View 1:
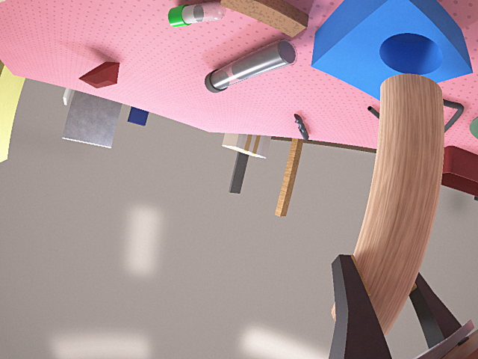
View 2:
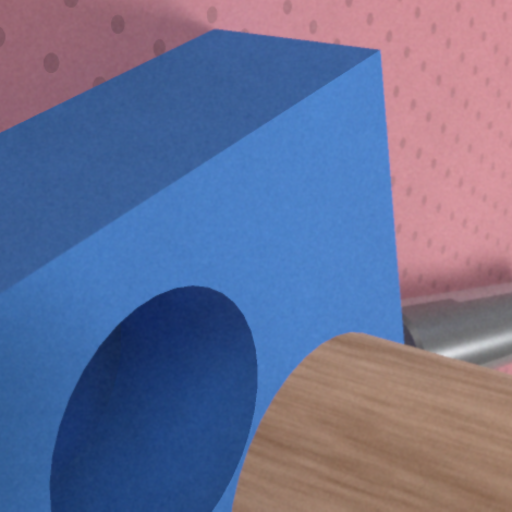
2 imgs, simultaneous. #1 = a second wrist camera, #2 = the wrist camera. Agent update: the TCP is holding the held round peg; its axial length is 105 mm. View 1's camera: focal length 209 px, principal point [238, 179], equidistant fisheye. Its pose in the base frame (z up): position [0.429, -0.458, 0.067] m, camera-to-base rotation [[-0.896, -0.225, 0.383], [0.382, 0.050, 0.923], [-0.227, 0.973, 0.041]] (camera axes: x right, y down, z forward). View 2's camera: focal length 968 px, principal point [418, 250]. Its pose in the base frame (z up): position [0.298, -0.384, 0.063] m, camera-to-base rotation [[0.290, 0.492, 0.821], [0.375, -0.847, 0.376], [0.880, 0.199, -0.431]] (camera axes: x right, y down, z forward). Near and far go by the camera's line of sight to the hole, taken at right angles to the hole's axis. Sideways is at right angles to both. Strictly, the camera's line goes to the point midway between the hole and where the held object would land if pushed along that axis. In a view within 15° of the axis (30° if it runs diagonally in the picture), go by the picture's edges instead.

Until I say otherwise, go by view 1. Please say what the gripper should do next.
Shift the held round peg 1.3 mm right. Then slide it straight in.
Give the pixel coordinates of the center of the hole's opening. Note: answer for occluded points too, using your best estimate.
[411, 56]
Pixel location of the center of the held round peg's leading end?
[411, 92]
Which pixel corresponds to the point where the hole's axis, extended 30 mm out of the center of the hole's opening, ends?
[414, 109]
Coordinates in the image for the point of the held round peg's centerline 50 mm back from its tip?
[403, 201]
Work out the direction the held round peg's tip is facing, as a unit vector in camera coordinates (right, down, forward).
[0.21, -0.98, -0.02]
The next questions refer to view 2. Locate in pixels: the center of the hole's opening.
[167, 430]
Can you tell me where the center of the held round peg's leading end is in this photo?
[323, 474]
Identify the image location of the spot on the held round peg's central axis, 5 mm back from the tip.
[362, 488]
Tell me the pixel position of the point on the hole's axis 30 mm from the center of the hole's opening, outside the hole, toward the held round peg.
[390, 511]
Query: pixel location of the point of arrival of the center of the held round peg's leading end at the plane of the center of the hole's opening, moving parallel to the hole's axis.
[176, 421]
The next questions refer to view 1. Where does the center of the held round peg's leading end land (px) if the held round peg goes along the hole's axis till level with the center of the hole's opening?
[409, 57]
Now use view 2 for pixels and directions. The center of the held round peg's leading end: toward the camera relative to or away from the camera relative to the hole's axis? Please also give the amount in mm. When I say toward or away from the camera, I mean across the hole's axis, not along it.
Away, 1.0 mm
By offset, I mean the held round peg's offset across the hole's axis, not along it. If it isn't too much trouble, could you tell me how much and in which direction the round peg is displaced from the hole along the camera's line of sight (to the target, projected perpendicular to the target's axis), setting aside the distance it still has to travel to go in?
1.0 mm away from the camera
